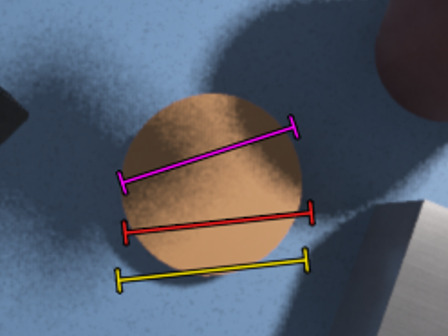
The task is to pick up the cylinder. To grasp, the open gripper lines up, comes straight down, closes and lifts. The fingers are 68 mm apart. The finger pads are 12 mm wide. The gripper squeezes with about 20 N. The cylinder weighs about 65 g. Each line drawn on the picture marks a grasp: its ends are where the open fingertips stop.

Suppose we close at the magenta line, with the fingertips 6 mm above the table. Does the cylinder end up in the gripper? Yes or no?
Yes
